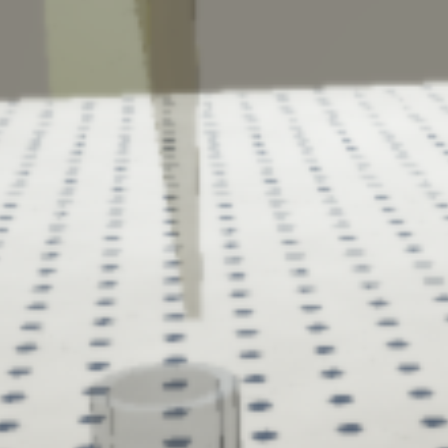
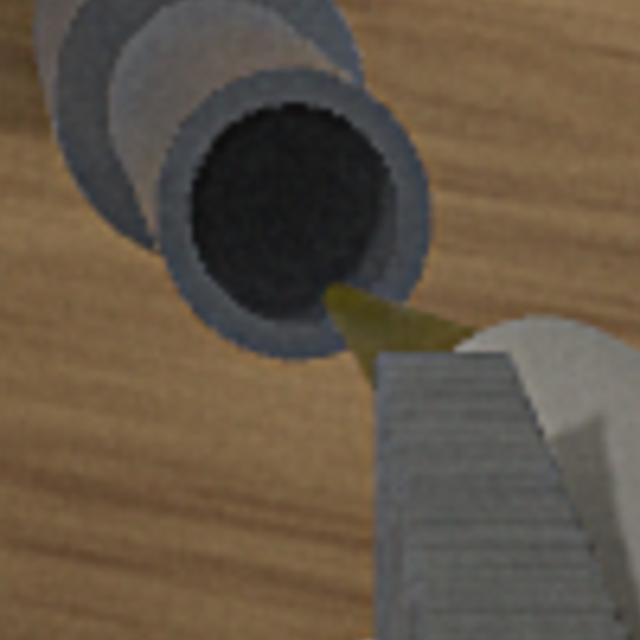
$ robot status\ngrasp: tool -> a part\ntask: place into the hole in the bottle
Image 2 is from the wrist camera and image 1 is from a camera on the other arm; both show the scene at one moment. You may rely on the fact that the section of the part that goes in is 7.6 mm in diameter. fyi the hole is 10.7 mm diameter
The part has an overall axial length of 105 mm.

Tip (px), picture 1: (194, 318)
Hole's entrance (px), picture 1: (164, 385)
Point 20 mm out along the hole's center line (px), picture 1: (153, 184)
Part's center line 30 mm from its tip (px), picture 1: (166, 11)
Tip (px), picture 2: (339, 299)
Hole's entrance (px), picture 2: (293, 212)
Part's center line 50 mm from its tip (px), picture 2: (568, 493)
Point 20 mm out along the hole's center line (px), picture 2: (340, 275)
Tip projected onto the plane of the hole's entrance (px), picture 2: (324, 279)
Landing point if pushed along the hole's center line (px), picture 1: (196, 377)
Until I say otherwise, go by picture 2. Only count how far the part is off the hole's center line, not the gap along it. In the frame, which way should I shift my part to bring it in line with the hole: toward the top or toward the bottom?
top
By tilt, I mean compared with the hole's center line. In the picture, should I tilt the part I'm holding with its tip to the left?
No
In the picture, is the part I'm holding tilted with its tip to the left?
Yes
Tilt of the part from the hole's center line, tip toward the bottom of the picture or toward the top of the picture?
Down
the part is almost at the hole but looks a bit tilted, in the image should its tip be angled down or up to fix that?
its tip should be angled up.
